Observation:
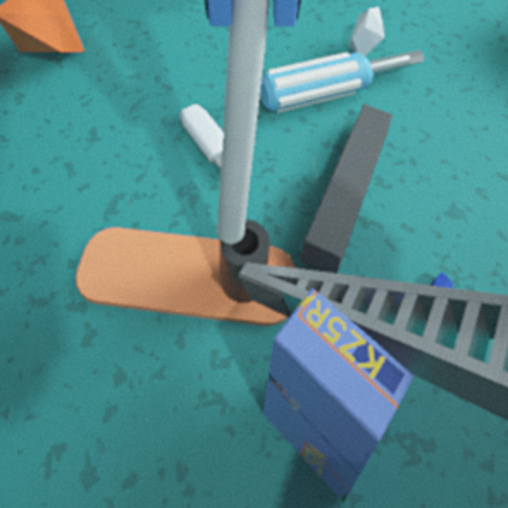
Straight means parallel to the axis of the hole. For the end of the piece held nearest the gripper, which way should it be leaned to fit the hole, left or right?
left
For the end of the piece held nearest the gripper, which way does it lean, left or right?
right
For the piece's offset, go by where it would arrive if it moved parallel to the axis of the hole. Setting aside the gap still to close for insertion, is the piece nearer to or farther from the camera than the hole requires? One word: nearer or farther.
farther
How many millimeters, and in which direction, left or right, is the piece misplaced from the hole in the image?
6 mm, left
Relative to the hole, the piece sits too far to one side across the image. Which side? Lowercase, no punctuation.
left
